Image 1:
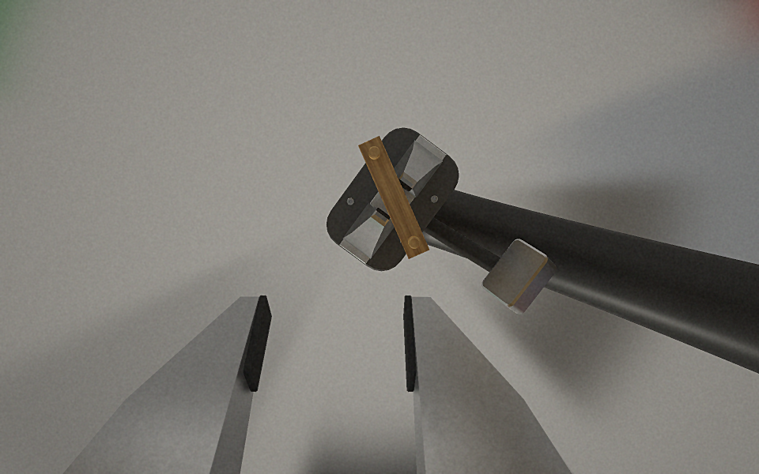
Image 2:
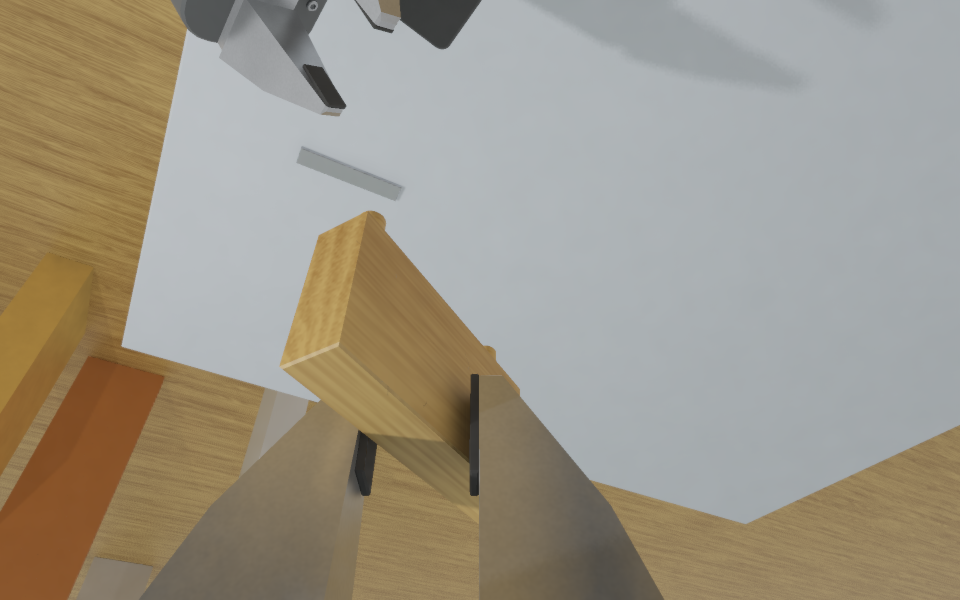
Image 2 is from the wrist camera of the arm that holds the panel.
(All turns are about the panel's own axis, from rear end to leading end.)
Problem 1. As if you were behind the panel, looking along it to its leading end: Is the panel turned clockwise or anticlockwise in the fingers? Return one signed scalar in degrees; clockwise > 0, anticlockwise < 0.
-29.6
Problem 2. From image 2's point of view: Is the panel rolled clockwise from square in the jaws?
no
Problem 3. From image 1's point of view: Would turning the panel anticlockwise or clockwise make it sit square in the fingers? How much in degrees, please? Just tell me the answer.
anticlockwise, 29.6°
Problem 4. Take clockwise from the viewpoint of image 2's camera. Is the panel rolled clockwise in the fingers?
no
